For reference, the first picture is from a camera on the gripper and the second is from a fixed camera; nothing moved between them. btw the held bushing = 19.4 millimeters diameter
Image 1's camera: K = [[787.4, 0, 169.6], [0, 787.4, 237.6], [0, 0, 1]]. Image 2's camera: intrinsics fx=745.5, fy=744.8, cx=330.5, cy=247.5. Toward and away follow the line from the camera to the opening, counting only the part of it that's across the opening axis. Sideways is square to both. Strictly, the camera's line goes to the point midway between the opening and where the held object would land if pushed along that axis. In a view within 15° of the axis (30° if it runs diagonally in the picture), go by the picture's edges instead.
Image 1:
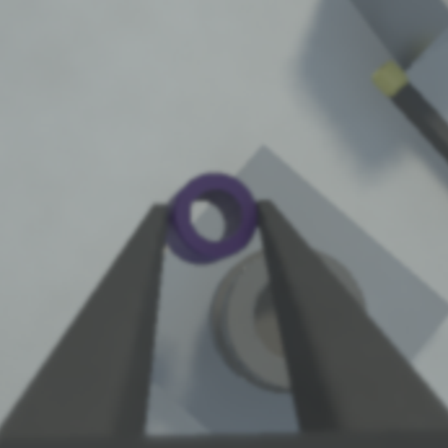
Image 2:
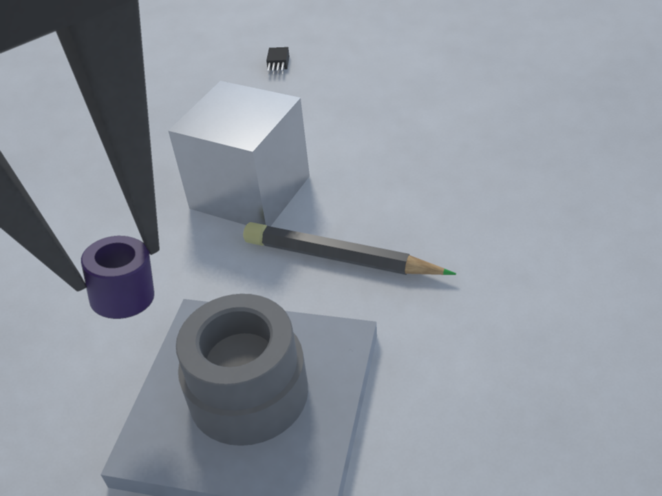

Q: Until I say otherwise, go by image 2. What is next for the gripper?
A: Tilt the held bushing's tail end 8° to the left, pivoting on its leading end. Shift the held bushing 28.2 mm to the right and 18.2 mm nearer to the camera. Then push it straight in.
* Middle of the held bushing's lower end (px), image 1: (200, 225)
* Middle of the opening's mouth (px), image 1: (297, 317)
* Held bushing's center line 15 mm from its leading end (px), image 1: (215, 215)
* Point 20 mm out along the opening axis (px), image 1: (314, 315)
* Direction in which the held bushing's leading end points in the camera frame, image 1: [-0.18, 0.12, 0.98]
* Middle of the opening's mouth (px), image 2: (234, 336)
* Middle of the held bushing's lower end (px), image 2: (122, 296)
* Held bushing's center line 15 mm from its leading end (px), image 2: (115, 259)
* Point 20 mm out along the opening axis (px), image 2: (223, 292)
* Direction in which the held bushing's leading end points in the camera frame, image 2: [-0.06, 0.77, 0.64]
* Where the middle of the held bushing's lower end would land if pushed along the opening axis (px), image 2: (133, 324)
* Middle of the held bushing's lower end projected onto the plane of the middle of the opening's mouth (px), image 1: (196, 232)
